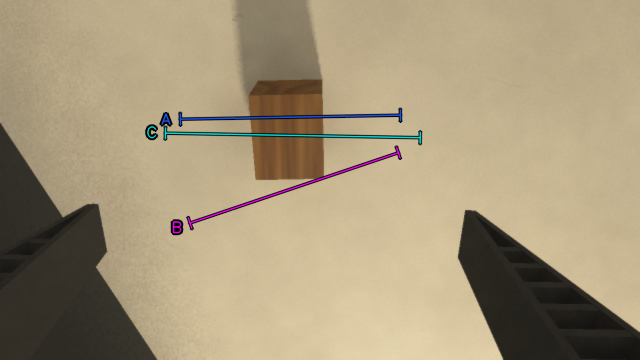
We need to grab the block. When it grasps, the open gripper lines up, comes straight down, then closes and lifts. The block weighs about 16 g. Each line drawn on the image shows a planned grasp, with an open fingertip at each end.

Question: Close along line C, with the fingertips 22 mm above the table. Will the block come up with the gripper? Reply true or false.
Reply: true

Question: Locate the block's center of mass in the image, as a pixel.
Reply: (289, 128)
